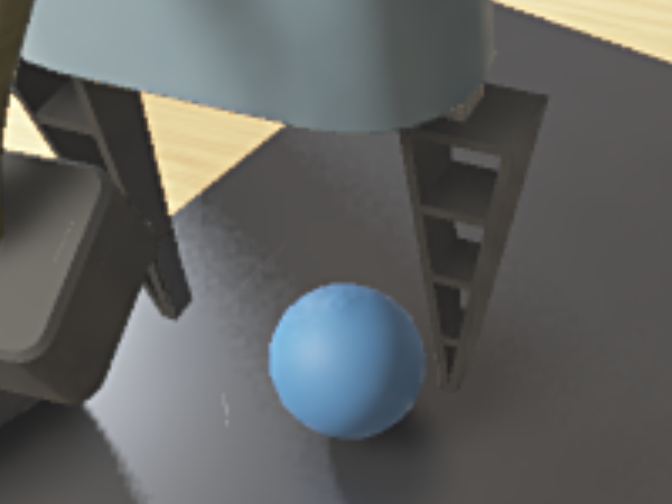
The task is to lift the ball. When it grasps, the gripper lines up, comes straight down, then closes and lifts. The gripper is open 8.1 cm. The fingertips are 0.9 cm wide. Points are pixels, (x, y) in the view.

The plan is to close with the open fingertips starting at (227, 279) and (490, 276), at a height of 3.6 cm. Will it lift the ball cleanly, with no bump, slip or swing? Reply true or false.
false
